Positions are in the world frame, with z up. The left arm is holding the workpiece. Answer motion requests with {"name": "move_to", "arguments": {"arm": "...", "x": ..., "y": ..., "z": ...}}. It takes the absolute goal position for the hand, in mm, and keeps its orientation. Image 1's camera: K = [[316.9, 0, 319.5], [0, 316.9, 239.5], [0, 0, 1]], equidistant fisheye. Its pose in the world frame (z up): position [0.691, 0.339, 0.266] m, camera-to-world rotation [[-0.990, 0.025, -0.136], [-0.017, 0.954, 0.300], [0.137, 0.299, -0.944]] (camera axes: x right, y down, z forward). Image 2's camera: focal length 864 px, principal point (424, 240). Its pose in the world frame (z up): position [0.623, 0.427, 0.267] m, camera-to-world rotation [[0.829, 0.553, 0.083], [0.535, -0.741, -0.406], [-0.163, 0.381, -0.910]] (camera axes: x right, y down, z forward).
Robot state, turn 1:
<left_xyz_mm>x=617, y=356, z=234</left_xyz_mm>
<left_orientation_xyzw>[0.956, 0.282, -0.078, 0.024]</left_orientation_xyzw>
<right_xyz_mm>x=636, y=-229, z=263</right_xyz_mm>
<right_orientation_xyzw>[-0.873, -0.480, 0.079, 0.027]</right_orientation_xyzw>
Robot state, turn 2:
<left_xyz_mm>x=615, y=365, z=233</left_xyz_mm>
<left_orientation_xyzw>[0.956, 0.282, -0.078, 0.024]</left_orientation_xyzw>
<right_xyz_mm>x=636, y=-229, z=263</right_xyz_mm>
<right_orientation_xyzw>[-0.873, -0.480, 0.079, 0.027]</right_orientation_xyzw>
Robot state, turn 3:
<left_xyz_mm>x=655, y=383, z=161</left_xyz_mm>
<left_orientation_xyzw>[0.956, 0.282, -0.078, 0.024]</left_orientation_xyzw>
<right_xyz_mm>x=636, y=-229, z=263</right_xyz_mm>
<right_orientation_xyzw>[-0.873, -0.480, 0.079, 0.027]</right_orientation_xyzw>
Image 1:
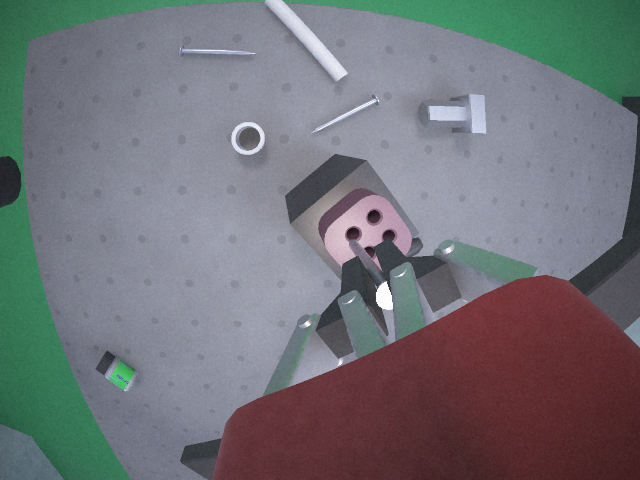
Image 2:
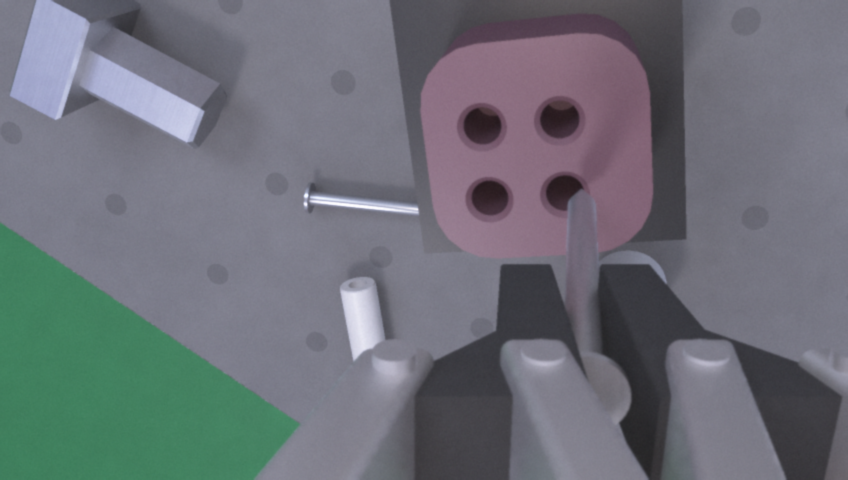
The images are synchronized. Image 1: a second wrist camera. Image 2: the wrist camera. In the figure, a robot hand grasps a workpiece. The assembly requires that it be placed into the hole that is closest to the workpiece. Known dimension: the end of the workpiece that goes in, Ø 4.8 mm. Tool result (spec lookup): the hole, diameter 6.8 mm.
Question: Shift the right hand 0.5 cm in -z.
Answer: {"name": "move_to", "arguments": {"arm": "right", "x": 636, "y": -229, "z": 258}}
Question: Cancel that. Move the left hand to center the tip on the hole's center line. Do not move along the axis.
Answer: {"name": "move_to", "arguments": {"arm": "left", "x": 653, "y": 380, "z": 161}}
